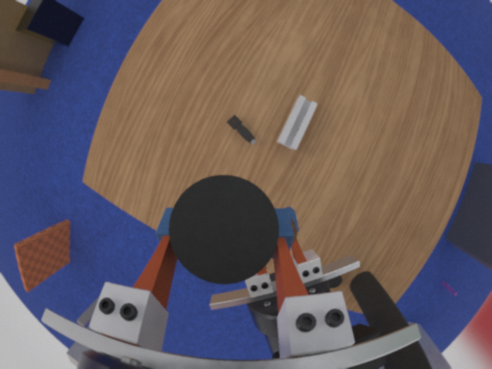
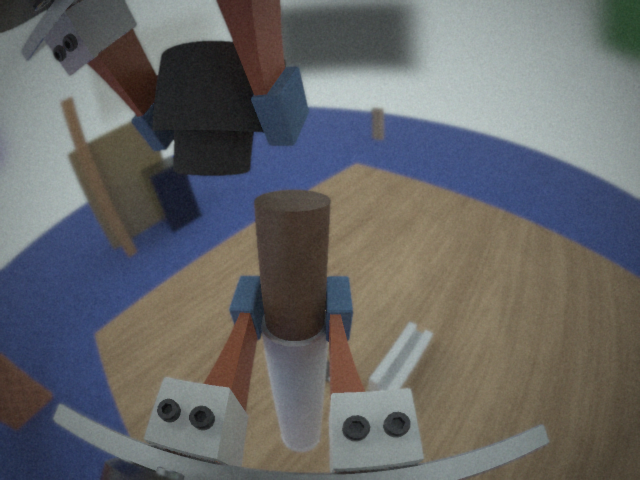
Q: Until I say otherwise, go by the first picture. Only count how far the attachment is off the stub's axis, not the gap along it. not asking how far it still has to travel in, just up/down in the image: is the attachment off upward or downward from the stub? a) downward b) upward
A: b
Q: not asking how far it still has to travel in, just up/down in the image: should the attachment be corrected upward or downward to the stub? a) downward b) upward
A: a
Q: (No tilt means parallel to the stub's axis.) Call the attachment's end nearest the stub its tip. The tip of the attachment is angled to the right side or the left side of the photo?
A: It is angled to the left side.
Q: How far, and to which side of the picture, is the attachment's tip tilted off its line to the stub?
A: 5° to the left
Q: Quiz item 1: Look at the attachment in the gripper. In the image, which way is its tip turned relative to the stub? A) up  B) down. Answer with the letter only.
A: B
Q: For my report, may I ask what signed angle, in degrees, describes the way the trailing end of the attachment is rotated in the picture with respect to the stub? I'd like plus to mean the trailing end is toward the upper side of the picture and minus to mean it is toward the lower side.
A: +5°
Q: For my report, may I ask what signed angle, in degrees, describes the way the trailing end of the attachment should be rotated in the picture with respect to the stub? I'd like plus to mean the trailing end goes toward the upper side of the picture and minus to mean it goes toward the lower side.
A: -5°
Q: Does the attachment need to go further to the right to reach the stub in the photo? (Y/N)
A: Y
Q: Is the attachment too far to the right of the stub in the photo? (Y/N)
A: N
